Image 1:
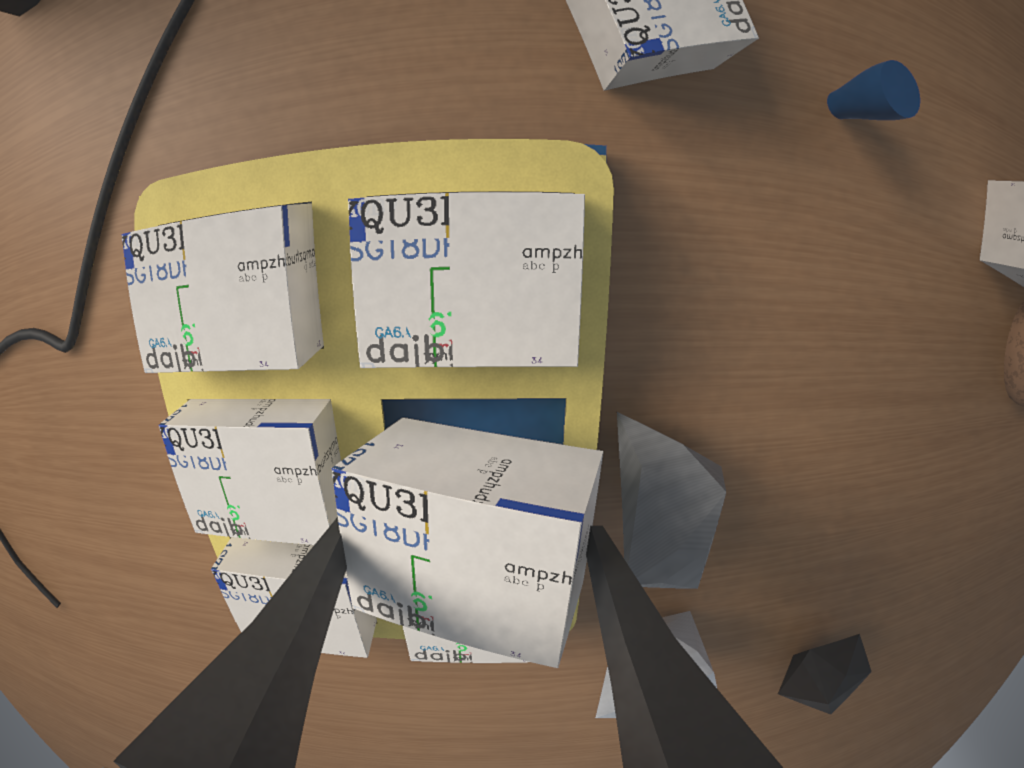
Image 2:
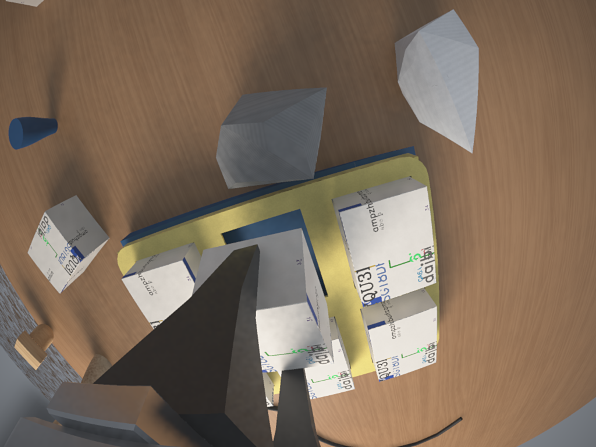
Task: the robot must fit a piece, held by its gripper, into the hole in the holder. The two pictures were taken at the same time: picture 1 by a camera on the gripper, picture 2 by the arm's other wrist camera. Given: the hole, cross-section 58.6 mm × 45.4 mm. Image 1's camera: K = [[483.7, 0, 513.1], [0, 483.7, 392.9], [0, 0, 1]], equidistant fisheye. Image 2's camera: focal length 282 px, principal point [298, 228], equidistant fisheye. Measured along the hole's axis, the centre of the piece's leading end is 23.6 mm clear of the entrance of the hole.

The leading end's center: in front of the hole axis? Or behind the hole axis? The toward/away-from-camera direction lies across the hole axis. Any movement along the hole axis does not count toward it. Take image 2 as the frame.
in front

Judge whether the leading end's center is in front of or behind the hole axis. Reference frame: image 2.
in front

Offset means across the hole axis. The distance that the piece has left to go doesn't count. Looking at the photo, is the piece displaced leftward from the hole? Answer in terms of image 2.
Yes

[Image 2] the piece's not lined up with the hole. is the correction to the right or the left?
to the right

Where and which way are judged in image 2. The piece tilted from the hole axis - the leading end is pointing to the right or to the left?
left

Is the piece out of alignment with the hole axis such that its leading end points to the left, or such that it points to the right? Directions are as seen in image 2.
left

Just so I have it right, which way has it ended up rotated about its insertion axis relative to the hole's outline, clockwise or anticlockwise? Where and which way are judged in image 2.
Clockwise

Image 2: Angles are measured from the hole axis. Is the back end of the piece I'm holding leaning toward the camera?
No.

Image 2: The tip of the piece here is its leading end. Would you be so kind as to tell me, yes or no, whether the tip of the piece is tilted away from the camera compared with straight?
No
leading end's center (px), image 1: [494, 503]
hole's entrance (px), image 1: [474, 461]
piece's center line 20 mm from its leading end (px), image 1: [469, 541]
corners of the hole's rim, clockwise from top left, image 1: [380, 398], [567, 397], [559, 514], [395, 514]
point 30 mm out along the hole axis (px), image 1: [470, 516]
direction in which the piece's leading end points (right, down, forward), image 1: [0.28, -0.29, 0.91]
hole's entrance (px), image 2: [277, 267]
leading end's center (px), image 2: [271, 280]
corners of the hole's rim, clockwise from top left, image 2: [220, 233], [300, 208], [328, 296], [258, 314]
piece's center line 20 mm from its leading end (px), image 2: [270, 316]
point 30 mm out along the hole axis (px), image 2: [275, 298]
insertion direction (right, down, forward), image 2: [-0.04, -0.38, 0.92]
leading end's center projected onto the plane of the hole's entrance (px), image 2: [273, 257]
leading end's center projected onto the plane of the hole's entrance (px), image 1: [494, 461]
